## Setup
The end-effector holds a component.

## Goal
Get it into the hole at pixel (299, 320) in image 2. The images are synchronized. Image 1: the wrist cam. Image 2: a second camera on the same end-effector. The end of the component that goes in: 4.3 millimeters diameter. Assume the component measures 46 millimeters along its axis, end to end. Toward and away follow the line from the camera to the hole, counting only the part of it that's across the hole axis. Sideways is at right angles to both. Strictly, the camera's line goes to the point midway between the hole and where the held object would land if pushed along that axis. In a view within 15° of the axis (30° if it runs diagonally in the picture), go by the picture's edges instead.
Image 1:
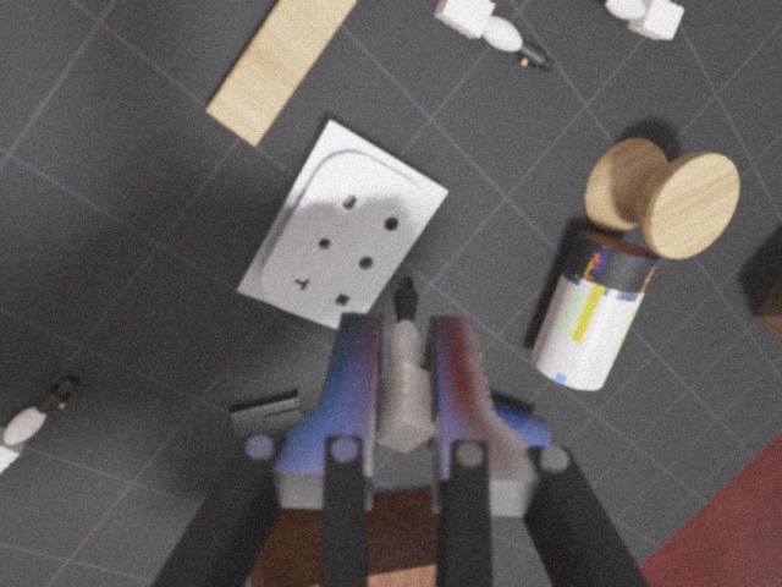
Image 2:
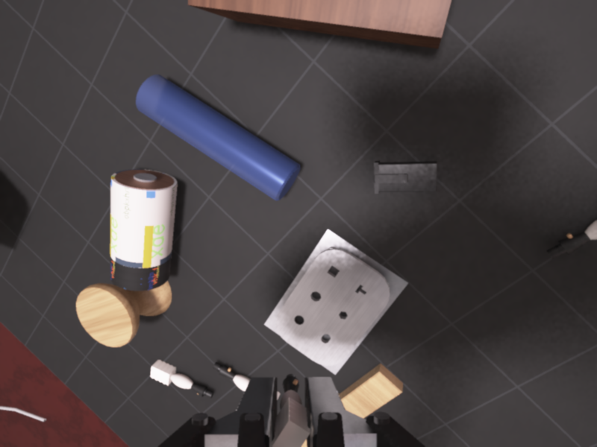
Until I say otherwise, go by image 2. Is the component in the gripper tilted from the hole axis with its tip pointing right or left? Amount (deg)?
8° left
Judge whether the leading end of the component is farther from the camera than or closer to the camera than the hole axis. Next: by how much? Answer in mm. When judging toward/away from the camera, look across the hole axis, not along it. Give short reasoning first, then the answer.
Image 2: tip at (290, 378), hole at (299, 320)
Image 1: tip at (405, 281), hole at (391, 224)
Let g be the gap along the axis, d the offset away from image 2's camera, and s the offset to the right in image 2
s ≈ 8.3 mm
In image 2 it looks 23.1 mm out along the axis: 0.51 g + 0.86 d - 0.03 s = 23.1
In image 1 it looks 15.2 mm out along the axis: 0.47 g - 0.54 d - 0.7 s = 15.2
Solving: g = 45.1 mm, d = 0.4 mm
Answer: 0.4 mm farther
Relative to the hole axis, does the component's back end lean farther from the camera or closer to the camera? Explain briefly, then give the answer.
Tip at (290, 378)
30 mm back along its center line: (290, 413)
If it were straight, that would be at (269, 429)
The difference has a component of 21.0 px closer to the camera
At about 2.29 px/mm, that's 21.0 / 2.29 = 9.2 mm
Its back end leans asin(9.2 / 30) = 18° that way, so its tip points farther from the camera
Answer: Closer
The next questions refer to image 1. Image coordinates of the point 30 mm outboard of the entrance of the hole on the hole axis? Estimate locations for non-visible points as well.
(415, 263)
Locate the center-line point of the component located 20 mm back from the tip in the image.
(405, 338)
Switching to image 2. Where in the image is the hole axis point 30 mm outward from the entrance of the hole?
(283, 349)
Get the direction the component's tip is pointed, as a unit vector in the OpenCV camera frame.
[-0.01, 0.01, 1.00]
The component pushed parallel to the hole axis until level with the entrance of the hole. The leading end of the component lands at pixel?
(312, 327)
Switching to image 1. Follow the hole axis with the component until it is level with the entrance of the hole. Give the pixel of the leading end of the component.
(370, 216)
